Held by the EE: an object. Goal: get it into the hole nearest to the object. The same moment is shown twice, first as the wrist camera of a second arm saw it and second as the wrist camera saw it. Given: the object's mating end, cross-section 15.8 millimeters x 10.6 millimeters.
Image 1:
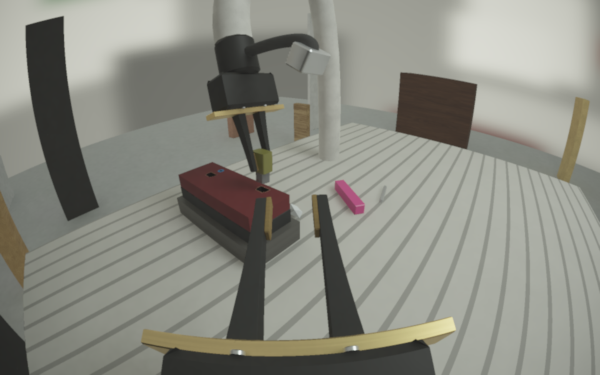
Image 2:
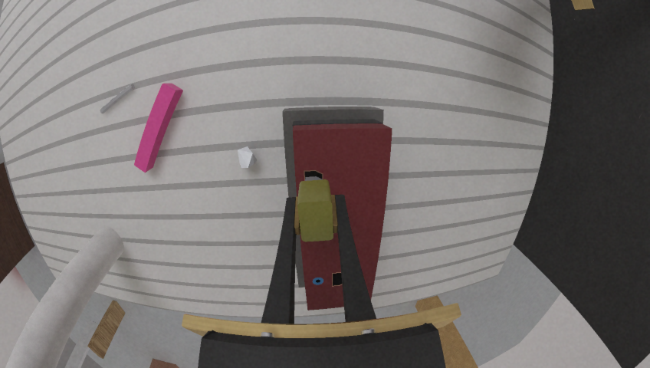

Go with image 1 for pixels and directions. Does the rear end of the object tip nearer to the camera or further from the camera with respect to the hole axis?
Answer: further
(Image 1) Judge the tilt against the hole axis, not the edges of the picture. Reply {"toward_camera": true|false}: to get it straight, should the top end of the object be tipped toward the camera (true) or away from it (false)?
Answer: {"toward_camera": true}
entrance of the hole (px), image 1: (262, 189)
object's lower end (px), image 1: (262, 181)
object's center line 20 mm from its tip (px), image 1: (261, 166)
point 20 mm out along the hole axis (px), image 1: (261, 175)
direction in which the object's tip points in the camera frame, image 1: [-0.03, 0.91, 0.40]
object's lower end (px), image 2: (315, 188)
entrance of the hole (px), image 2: (313, 182)
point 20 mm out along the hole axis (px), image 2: (316, 195)
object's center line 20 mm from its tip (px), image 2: (315, 203)
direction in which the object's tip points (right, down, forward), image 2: [-0.05, -0.40, 0.92]
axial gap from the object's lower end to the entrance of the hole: 12 mm
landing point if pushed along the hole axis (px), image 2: (313, 181)
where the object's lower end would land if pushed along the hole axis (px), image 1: (262, 189)
